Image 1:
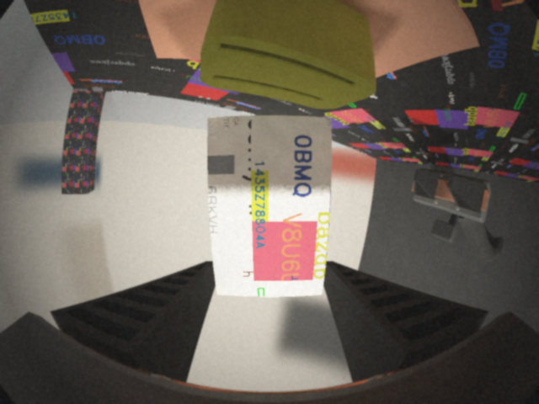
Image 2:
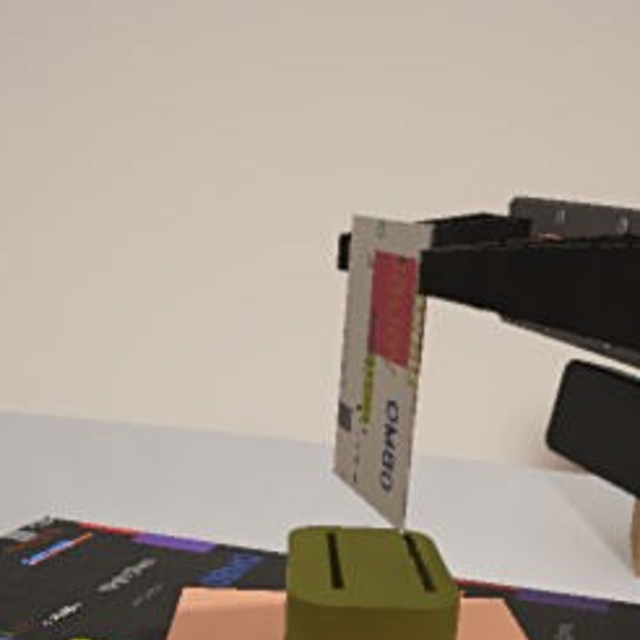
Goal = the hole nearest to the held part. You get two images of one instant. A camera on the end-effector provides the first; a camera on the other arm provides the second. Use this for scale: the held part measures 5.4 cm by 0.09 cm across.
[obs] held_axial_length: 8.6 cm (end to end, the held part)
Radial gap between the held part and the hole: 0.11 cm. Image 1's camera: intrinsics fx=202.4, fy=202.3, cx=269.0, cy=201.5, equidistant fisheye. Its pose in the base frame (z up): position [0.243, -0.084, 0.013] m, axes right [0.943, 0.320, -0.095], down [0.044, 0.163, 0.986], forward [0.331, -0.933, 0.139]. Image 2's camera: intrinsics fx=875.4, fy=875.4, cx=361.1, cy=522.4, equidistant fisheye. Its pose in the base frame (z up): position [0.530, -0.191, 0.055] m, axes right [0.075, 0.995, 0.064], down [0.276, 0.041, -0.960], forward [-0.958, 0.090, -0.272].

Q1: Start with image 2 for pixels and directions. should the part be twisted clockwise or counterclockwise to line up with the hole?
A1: clockwise
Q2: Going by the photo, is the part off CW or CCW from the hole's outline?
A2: It's off 19° CCW.
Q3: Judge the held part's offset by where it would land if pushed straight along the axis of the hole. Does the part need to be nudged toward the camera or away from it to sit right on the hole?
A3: Toward it
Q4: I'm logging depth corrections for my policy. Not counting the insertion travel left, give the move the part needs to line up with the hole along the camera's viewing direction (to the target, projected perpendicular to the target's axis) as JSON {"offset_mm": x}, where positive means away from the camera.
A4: {"offset_mm": -3.2}
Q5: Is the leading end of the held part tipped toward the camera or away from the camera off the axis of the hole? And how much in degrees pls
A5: Away, 6°
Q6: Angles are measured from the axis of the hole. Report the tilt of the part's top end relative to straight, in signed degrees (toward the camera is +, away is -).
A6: +6°
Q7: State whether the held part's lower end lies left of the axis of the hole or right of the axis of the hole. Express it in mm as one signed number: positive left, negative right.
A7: -8.4
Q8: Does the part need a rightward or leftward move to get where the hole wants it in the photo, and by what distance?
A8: Leftward, 8.4 mm
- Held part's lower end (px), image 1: (269, 115)
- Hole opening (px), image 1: (272, 86)
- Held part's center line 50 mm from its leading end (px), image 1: (269, 229)
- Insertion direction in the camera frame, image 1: [0.09, -0.99, -0.14]
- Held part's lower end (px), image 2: (365, 500)
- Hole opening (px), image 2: (334, 557)
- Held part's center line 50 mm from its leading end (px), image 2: (379, 341)
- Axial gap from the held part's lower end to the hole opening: 18.0 mm
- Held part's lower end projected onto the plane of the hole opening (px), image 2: (361, 555)
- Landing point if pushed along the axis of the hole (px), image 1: (273, 79)
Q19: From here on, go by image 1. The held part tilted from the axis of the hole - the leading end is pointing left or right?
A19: Left
